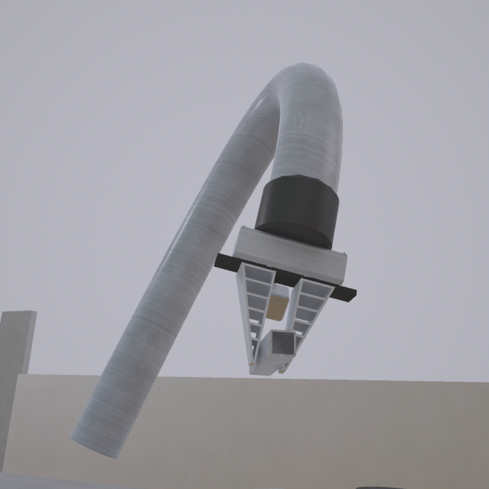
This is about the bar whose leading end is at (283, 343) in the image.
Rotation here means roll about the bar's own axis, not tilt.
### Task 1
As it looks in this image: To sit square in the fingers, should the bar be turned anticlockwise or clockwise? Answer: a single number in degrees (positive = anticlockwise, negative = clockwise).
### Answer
-11
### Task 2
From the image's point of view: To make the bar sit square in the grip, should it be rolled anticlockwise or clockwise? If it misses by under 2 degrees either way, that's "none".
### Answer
clockwise
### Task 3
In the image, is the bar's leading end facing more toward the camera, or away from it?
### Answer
toward
